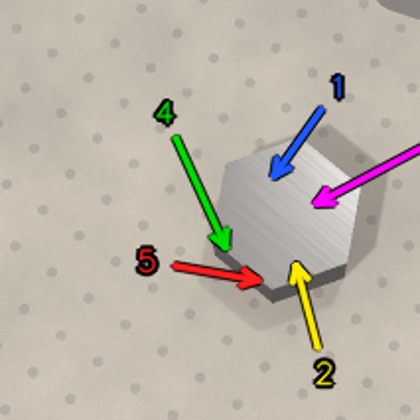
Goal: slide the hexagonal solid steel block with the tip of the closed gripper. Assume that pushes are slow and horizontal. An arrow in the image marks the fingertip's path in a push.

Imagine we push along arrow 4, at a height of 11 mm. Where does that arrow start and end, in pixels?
From [175, 137] to [226, 247]

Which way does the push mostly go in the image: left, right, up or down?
down

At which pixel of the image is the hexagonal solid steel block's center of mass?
[286, 221]

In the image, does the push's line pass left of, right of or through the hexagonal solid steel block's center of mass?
Left of it

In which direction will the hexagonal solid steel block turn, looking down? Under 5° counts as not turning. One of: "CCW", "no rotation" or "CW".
CCW
